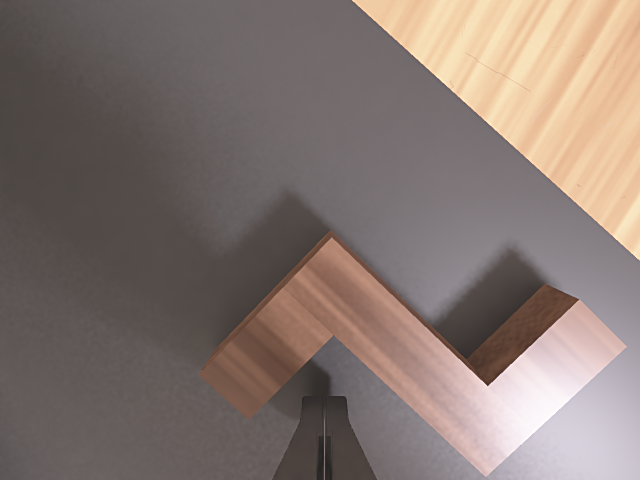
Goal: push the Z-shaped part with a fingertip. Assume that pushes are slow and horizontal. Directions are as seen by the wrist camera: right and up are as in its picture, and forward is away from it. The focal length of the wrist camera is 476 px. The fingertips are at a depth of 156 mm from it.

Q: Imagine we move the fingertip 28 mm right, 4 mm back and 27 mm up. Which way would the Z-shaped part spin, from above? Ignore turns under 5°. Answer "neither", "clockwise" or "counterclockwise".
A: neither

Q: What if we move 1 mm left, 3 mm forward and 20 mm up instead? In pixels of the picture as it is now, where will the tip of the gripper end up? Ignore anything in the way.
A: (322, 355)
